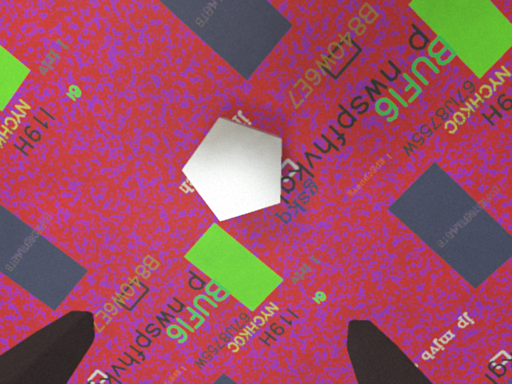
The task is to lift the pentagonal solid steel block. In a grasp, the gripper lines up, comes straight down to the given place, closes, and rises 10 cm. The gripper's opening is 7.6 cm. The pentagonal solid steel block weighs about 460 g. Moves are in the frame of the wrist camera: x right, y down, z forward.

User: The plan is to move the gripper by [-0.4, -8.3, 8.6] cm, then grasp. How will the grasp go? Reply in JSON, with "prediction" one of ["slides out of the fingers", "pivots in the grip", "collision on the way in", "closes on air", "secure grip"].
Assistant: {"prediction": "slides out of the fingers"}
